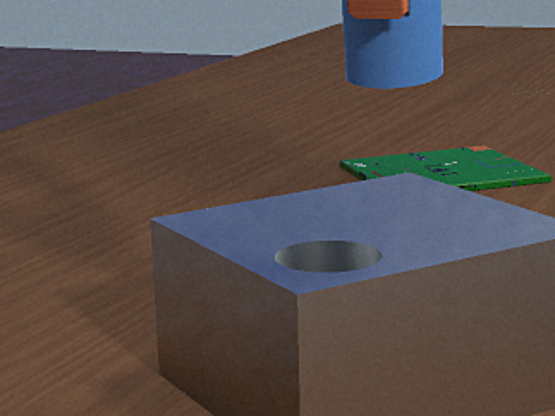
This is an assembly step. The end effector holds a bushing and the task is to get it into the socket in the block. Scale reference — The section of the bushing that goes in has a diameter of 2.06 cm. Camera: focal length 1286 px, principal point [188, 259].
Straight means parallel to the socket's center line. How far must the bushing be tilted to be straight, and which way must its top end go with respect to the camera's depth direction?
7 degrees, top end away from the camera
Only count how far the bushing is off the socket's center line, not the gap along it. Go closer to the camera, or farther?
Farther.
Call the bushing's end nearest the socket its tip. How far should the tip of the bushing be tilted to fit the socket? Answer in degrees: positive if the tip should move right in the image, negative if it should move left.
-2°
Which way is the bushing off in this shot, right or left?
It's off to the right.
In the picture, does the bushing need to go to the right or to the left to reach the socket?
It needs to go to the left.
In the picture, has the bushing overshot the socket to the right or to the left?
It has overshot to the right.
